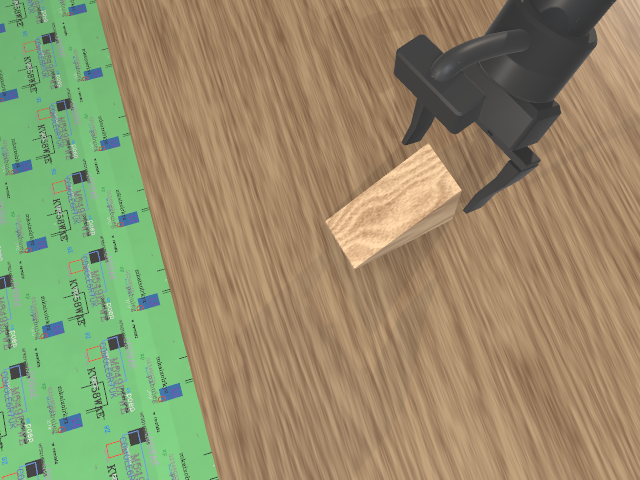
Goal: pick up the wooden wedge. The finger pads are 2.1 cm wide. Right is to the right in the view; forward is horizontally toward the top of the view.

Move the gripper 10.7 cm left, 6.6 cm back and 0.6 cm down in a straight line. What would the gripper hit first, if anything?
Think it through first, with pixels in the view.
Path of the gripper's tip: (440, 174) to (303, 255)
Height above the table: 3.1 cm to 2.6 cm
Nothing is in the way.
Answer: Nothing
